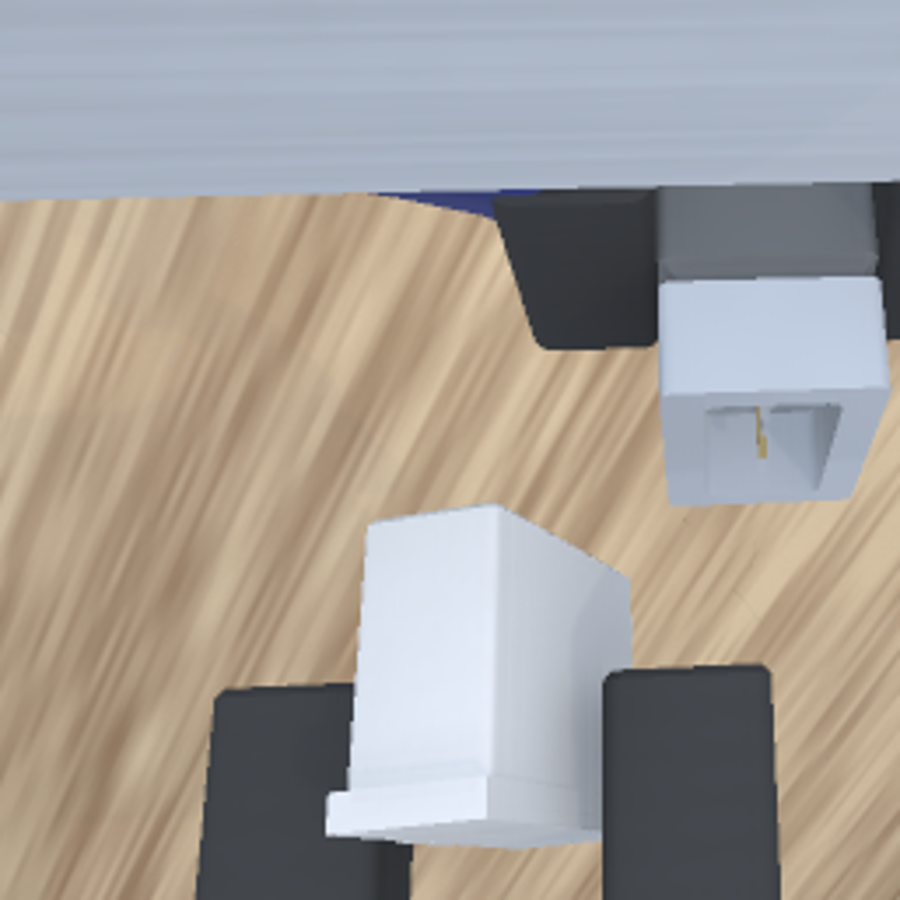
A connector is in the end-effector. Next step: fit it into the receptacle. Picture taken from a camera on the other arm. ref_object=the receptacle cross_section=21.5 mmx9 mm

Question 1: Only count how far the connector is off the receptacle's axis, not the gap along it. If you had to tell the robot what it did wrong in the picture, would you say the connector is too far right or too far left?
I'd say it's too far left.

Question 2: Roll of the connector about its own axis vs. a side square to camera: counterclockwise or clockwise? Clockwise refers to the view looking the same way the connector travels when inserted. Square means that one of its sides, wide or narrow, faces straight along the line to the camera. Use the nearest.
Counterclockwise

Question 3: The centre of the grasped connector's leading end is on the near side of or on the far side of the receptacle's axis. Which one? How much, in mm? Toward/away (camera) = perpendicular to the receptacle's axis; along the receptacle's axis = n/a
Near side, 6 mm

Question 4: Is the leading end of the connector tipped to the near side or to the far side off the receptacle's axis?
Far side

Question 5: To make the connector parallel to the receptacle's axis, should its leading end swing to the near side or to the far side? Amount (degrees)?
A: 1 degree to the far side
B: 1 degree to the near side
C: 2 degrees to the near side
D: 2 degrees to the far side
C

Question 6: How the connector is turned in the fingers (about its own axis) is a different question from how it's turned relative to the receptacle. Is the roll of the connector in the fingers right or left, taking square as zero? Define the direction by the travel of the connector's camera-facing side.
Left

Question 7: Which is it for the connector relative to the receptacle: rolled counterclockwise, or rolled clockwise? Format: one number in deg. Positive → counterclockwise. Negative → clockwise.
19

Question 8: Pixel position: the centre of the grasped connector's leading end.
(511, 551)

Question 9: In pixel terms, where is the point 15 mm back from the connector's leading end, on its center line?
(505, 808)

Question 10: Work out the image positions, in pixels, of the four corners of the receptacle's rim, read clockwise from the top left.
(704, 407), (844, 403), (818, 491), (703, 496)

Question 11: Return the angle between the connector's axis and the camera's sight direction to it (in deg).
75 degrees

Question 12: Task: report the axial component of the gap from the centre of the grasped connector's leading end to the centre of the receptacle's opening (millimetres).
8 mm

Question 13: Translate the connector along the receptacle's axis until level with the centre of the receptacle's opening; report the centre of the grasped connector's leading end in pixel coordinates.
(515, 436)

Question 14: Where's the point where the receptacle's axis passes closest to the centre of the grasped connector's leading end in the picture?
(772, 561)

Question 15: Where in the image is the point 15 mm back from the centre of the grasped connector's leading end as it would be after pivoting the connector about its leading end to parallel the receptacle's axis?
(501, 808)
